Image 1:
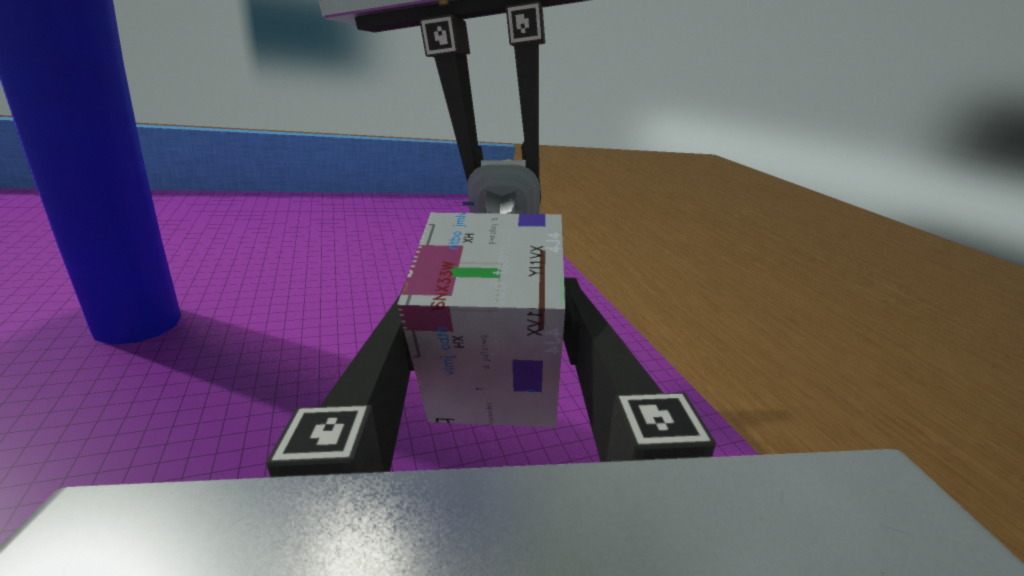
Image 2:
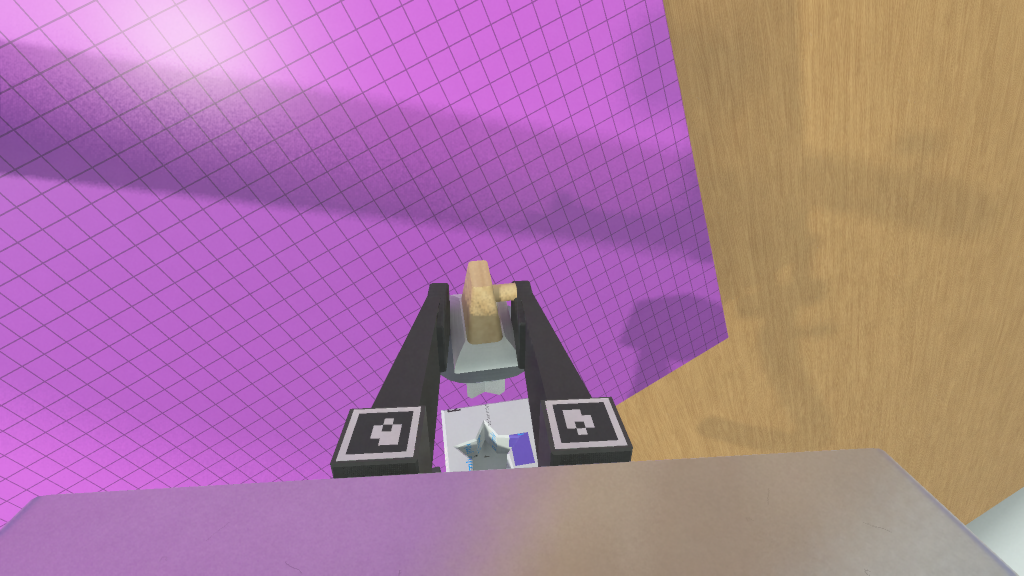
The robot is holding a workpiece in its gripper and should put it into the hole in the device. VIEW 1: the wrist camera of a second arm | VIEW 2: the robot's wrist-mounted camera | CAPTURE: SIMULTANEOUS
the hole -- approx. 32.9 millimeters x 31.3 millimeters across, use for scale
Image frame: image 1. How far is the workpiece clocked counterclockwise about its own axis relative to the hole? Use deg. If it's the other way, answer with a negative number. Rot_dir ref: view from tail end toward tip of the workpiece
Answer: -1
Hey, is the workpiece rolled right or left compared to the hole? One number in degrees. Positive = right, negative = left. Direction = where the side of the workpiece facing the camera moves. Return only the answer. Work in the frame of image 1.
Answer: -1
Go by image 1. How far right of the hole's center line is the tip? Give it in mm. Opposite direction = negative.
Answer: -0.4
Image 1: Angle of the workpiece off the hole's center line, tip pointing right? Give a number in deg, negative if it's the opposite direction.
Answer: 0
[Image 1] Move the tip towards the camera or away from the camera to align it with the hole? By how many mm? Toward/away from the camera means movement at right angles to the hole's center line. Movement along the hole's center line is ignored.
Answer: towards, 6.0 mm
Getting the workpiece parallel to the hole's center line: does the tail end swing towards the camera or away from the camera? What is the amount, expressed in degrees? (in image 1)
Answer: 0 deg
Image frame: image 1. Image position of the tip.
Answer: (500, 225)
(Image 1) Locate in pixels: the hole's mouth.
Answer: (493, 278)
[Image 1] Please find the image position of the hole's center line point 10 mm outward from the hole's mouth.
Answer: (495, 264)
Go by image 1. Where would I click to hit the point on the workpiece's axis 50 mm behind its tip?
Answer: (506, 180)
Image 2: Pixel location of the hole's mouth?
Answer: (489, 451)
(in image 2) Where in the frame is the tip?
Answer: (483, 381)
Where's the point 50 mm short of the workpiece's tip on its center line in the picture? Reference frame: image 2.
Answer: (480, 300)
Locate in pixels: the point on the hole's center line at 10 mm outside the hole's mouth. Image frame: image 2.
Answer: (488, 440)
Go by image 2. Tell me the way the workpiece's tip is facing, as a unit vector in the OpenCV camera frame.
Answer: [-0.02, 0.76, 0.65]
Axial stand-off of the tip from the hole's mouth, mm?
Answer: 51.7 mm
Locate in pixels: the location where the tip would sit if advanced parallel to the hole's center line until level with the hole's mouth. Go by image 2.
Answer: (484, 441)
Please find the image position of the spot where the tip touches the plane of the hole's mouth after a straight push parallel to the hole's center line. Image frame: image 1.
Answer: (491, 288)
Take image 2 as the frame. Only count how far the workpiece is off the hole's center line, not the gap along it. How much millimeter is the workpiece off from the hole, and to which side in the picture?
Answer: 2.1 mm to the left
